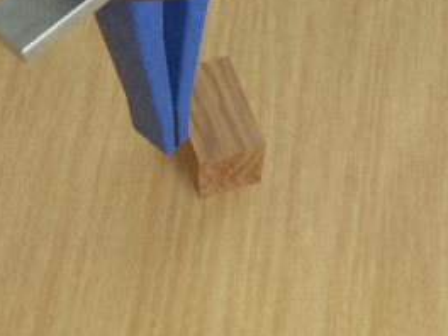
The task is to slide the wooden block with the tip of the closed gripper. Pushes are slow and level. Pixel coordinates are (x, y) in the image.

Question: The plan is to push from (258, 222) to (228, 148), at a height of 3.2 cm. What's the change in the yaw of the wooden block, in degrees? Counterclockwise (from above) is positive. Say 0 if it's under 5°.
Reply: 0
